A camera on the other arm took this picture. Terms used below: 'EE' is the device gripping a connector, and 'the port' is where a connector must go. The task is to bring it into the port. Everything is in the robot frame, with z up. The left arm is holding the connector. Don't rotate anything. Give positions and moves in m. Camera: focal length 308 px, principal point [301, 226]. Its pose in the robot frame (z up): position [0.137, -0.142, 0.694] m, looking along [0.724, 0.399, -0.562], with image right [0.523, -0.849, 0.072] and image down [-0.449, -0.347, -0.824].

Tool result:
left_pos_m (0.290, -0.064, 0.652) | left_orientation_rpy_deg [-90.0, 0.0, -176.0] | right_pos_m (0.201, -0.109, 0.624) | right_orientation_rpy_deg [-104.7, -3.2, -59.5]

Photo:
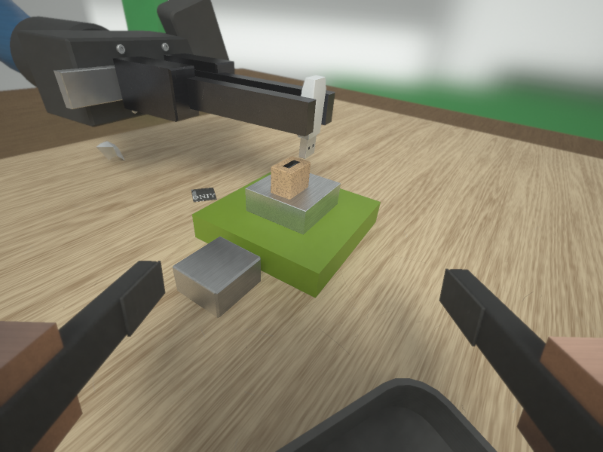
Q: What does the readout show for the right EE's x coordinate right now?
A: 0.201 m
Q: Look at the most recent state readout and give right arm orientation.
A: [-104.7, -3.2, -59.5]
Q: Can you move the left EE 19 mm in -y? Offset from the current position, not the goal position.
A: (0.000, -0.019, 0.000)
